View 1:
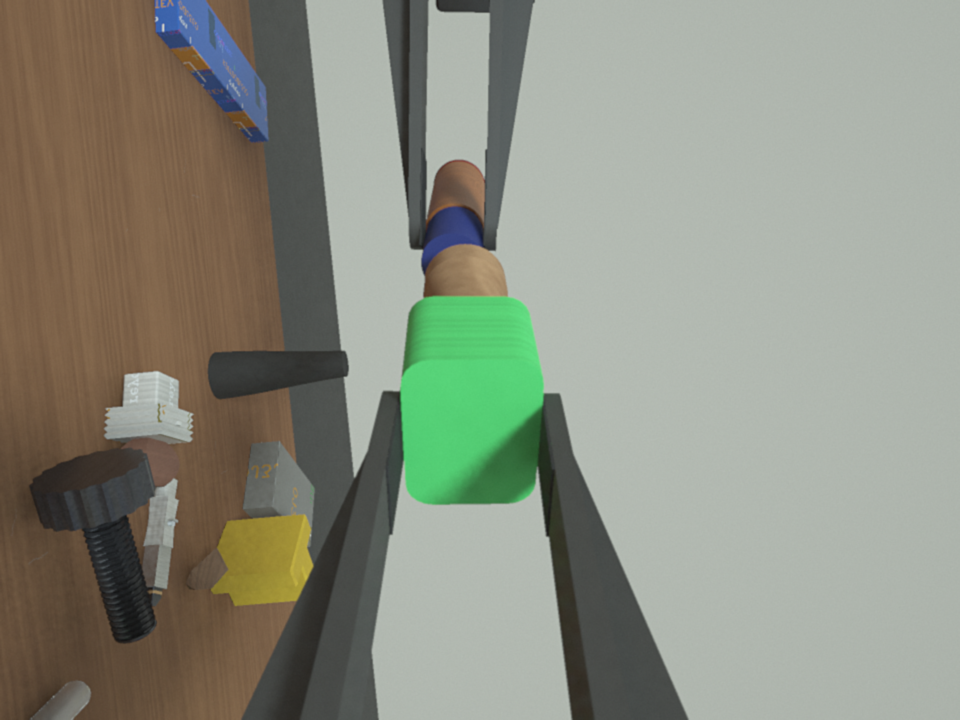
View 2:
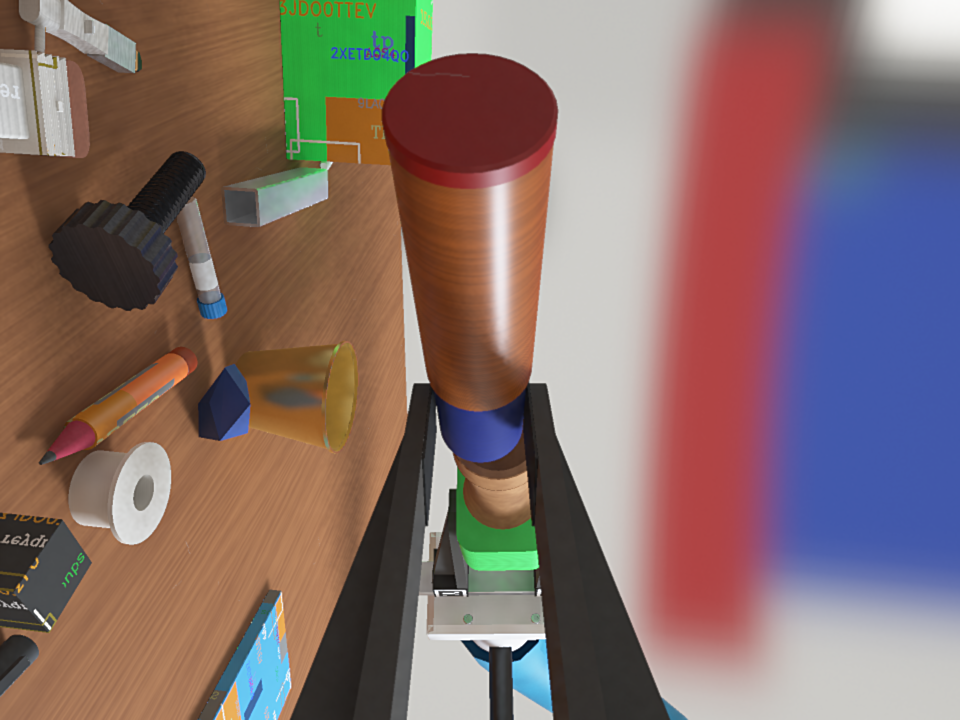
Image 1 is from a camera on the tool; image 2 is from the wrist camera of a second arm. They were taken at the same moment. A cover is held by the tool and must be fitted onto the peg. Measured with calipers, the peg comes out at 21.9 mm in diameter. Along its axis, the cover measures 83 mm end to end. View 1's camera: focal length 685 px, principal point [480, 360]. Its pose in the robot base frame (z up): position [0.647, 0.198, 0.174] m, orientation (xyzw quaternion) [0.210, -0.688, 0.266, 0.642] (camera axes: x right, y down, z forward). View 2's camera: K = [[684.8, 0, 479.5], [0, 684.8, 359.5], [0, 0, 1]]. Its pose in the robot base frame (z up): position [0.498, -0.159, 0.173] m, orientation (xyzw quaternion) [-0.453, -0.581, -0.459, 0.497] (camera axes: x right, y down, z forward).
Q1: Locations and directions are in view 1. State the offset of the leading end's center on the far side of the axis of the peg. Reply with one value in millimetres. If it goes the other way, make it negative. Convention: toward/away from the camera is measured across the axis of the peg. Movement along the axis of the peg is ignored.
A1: 2.0

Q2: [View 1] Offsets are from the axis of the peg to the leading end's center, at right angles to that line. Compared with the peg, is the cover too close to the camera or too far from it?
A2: Too far
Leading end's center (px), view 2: [498, 432]

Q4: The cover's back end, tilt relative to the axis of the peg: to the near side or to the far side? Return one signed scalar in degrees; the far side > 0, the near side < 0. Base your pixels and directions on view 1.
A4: 3

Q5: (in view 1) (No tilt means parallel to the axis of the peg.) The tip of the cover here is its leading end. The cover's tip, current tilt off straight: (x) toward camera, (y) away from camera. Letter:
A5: x
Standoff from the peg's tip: 10.5 mm
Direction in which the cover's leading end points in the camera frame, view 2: [-0.05, -0.47, -0.88]
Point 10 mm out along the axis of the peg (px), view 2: [481, 439]

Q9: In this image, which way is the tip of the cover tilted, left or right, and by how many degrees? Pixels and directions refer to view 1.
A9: Left, 2 degrees
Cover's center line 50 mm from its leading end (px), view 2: [502, 487]
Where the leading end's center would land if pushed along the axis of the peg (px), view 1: [465, 269]
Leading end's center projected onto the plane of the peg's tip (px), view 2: [498, 415]
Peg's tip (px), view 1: [452, 263]
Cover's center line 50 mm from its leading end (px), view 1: [468, 361]
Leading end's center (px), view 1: [465, 281]
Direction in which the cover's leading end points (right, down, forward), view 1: [-0.04, -0.53, 0.85]
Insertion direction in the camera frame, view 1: [0.00, -0.49, 0.87]
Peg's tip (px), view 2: [481, 423]
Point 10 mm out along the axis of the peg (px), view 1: [451, 274]

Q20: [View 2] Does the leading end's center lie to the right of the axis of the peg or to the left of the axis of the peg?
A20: Right

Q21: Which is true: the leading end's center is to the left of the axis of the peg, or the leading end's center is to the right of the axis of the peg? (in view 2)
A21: Right
